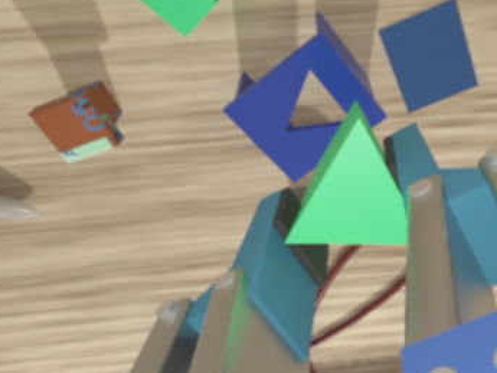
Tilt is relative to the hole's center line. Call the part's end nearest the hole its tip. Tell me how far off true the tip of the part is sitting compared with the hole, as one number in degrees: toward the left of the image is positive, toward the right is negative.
-3°
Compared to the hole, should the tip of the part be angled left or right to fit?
Left.
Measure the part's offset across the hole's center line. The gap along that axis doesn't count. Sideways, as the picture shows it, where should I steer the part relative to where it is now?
Further left
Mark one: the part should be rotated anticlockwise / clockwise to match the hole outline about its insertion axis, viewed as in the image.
anticlockwise
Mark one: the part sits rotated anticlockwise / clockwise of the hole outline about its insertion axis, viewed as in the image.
clockwise
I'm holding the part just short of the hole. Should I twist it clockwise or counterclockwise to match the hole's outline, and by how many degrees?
Counterclockwise, 8 degrees.
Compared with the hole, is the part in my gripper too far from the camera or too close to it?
It's too far from the camera.
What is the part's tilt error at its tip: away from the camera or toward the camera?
The tip is off by 21° away from the camera.
